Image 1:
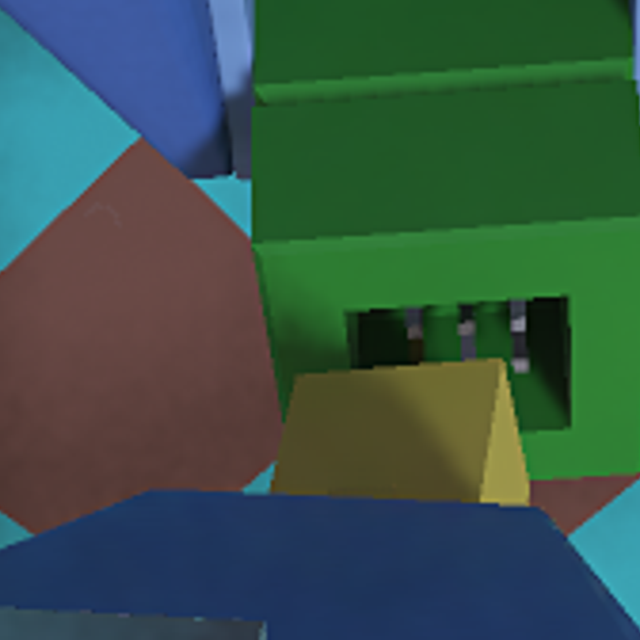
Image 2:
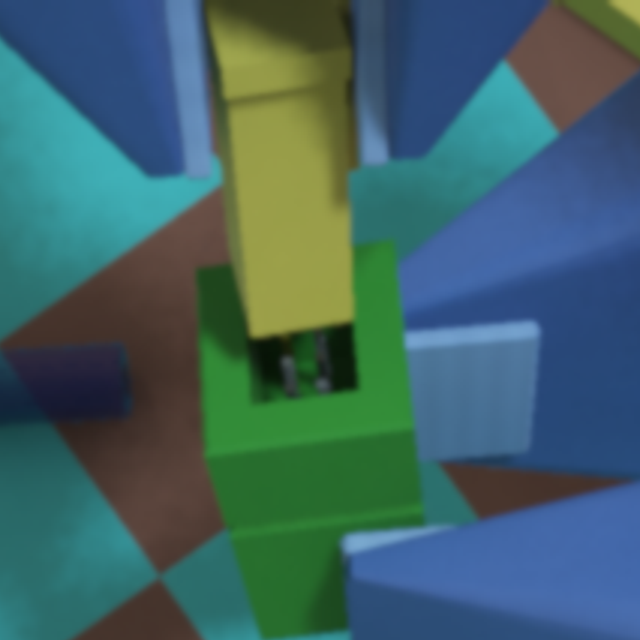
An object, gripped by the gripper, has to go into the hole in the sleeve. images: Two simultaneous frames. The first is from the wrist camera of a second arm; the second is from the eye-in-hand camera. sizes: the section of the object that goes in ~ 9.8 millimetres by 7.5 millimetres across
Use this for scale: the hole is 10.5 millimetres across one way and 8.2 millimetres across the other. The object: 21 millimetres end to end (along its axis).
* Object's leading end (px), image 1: [416, 428]
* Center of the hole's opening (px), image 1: [461, 372]
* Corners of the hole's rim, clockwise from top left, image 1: [343, 311], [570, 295], [571, 429], [361, 443]
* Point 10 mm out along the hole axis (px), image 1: [470, 532]
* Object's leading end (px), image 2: [290, 288]
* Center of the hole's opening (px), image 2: [300, 341]
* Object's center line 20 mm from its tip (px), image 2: [271, 24]
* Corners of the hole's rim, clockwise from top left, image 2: [243, 295], [349, 279], [360, 390], [250, 405]
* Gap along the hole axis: 3.2 mm
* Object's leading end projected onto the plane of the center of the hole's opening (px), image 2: [296, 318]
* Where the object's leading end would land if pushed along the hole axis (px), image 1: [414, 378]
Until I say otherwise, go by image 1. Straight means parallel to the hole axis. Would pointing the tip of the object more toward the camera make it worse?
No
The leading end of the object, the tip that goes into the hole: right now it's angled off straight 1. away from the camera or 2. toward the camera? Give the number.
1
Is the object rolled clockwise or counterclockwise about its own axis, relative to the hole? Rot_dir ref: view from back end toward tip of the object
Counterclockwise
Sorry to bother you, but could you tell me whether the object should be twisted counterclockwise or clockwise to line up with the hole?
Clockwise
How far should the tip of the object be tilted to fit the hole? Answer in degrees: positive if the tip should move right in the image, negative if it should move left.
-8.8°
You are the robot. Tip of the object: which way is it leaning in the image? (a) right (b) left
a
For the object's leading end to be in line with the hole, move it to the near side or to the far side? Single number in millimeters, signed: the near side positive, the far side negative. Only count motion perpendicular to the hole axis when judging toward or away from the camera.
+0.3
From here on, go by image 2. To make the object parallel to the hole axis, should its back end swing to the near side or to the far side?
Near side
